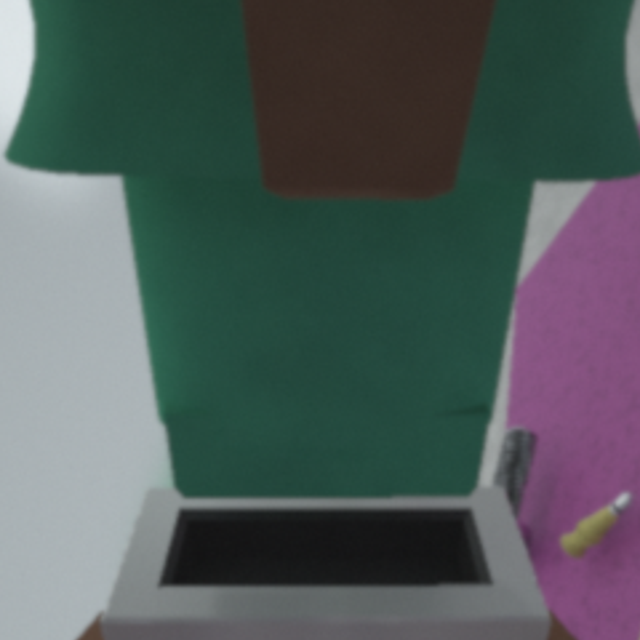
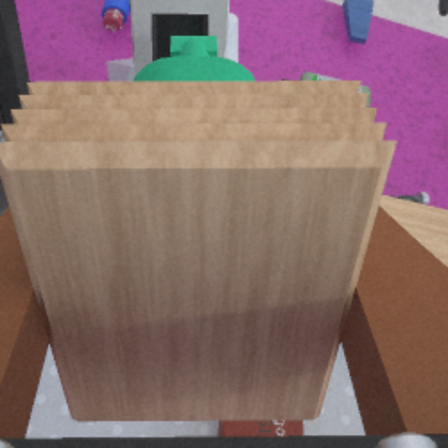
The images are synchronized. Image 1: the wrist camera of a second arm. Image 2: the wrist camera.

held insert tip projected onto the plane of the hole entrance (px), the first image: [326, 525]
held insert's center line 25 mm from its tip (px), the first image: [329, 224]
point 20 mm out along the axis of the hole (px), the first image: [325, 373]

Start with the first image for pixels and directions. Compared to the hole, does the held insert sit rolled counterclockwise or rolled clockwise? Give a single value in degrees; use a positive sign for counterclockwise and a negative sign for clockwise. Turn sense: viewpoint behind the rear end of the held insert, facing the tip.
1

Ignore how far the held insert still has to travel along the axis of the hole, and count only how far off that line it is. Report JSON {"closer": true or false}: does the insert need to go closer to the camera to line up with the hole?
{"closer": true}

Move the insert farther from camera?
No
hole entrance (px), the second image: [179, 78]
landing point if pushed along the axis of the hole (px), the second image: [193, 78]
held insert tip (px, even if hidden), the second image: [194, 91]
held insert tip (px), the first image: [325, 472]
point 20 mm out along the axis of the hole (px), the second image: [179, 119]
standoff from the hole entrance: 7.1 mm
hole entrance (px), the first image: [325, 544]
